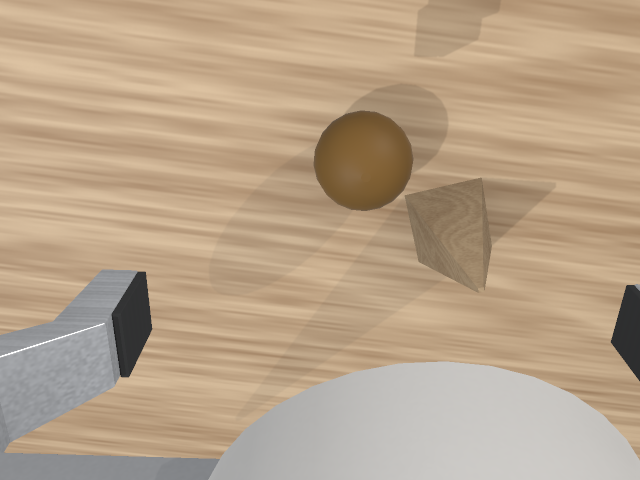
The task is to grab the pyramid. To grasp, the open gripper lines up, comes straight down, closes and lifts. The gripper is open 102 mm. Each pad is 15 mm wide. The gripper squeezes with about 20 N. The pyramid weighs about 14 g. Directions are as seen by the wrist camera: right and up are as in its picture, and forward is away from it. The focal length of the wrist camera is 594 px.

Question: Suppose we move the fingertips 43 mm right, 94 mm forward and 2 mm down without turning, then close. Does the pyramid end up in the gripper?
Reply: Yes

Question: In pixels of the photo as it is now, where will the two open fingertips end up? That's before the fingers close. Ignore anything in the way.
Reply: [336, 280] and [607, 288]

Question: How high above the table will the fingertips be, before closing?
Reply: 42 mm

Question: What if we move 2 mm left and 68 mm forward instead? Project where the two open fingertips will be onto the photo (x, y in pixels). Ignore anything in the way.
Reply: [202, 279] and [509, 288]

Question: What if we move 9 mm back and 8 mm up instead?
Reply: [137, 267] and [639, 281]

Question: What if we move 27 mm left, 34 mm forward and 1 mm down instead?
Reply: [88, 293] and [458, 303]
